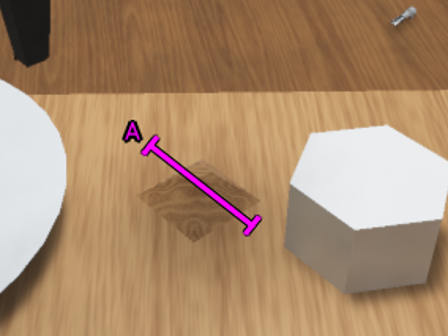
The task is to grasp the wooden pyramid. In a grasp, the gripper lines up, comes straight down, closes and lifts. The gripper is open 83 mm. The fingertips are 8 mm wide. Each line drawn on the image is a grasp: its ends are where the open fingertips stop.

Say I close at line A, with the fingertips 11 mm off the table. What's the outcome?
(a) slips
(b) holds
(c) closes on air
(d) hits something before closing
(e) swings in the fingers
a
